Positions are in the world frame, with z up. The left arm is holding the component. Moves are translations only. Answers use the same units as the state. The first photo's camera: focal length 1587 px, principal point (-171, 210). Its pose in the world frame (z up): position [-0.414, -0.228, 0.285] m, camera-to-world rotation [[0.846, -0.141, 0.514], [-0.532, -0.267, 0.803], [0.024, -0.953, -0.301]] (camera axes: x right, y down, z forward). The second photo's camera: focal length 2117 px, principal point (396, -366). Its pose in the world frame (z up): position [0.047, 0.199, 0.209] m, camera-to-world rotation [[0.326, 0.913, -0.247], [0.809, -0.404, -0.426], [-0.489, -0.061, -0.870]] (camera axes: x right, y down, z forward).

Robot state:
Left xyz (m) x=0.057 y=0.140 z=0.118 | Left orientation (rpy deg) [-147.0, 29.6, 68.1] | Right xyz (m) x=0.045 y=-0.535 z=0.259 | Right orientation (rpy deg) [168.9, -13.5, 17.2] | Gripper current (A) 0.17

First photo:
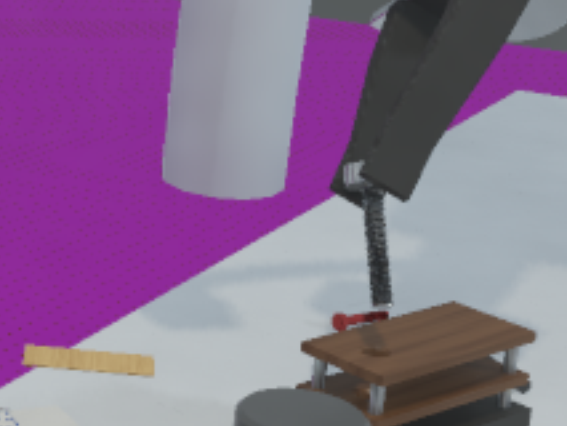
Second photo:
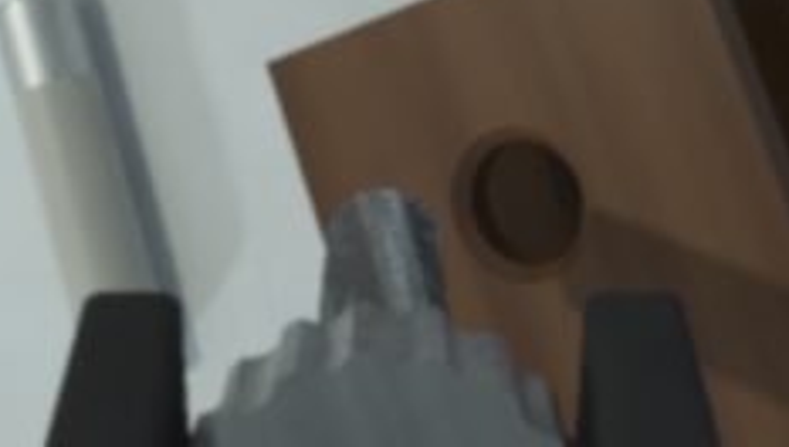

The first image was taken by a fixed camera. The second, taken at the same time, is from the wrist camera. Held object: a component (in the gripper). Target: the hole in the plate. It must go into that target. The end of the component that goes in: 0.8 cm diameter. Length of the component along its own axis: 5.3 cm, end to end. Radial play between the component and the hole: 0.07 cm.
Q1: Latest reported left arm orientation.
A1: [-147.0, 29.6, 68.1]
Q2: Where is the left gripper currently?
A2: x=0.057 y=0.140 z=0.118
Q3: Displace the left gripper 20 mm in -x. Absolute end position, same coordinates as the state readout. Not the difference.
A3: x=0.037 y=0.140 z=0.118
